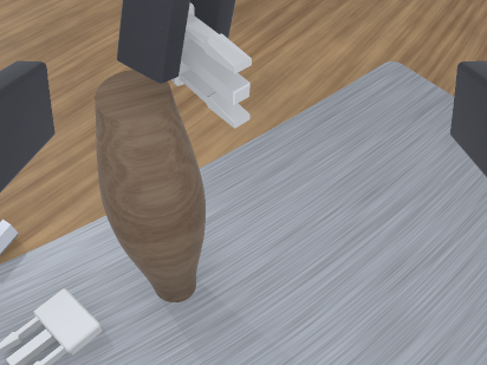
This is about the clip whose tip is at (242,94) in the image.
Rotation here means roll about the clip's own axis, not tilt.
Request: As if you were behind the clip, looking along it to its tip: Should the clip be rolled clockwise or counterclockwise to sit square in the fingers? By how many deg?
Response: counterclockwise, 18°
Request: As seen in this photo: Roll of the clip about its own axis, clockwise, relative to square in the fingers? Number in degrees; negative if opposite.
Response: -18
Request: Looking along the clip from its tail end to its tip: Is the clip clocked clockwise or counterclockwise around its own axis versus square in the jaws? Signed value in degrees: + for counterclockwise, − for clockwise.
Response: -18
